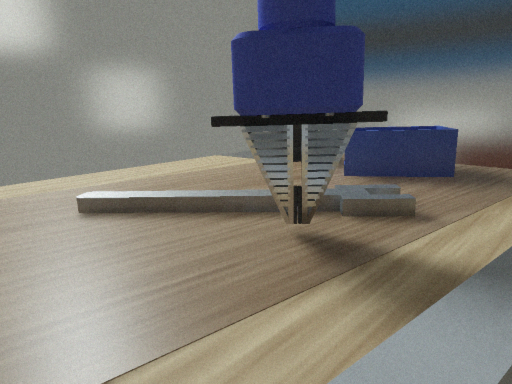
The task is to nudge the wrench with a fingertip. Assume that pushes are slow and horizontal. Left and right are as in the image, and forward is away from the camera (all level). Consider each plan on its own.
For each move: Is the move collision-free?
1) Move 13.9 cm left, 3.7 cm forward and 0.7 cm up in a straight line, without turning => Yes.
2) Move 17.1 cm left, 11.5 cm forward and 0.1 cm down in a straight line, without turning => No.
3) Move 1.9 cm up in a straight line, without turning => Yes.
